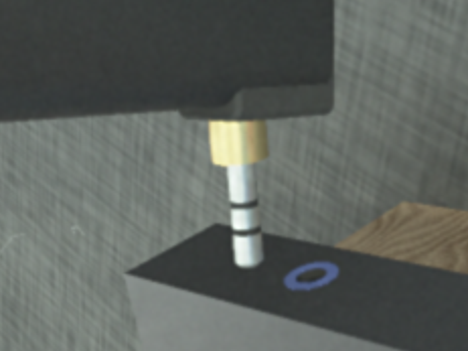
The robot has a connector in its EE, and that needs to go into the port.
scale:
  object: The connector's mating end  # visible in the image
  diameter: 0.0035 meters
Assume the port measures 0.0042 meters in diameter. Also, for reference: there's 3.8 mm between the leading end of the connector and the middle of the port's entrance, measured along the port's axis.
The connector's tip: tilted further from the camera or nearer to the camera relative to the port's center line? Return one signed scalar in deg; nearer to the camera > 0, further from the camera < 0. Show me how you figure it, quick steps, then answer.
Tip at x=249, y=263
10 mm back along its center line: x=243, y=188
If it were straight, that would be at x=233, y=191
The difference has a component of 1.3 px further from the camera
At about 2.66 px/mm, that's 1.3 / 2.66 = 0.5 mm
Its tail end leans asin(0.5 / 10) = 3° that way, so its tip points nearer to the camera
Answer: 3
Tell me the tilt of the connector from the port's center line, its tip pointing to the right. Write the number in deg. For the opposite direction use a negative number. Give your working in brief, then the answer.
Tip at x=249, y=263
10 mm back along its center line: x=243, y=188
If it were straight, that would be at x=233, y=191
The difference has a component of 10.4 px to the right
At about 8.12 px/mm, that's 10.4 / 8.12 = 1.3 mm
Its tail end leans asin(1.3 / 10) = 7° that way, so its tip points to the left
Answer: -7
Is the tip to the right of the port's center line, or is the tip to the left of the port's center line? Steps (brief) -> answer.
Tip at x=249, y=263, port at x=311, y=275
Gap along the axis ≈ 3.8 mm
Pushed straight in, it lands at x=256, y=290
Its miss has a component of 57.5 px to the left
Scale that way ≈ 7.88 px/mm
Offset = 57.5 / 7.88 = 7.3 mm
Answer: left
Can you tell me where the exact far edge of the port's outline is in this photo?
x=309, y=269
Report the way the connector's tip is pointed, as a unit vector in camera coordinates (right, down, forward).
[0.06, 0.99, 0.15]
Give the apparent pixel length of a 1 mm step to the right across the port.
7.8
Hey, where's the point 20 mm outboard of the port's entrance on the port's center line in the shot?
x=280, y=131
